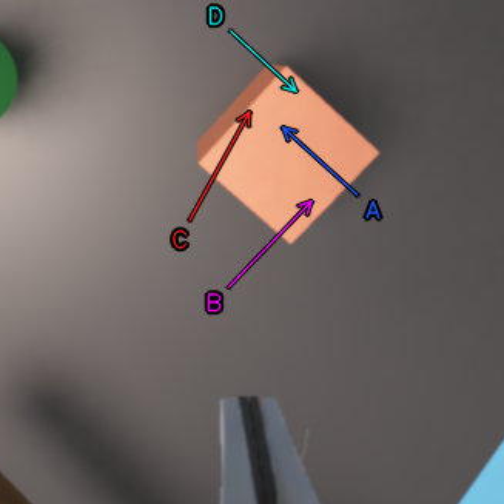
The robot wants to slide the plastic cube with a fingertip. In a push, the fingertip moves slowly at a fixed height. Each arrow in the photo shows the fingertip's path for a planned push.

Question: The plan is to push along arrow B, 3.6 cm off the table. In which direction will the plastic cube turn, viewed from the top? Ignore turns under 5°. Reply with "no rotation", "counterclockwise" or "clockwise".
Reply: counterclockwise
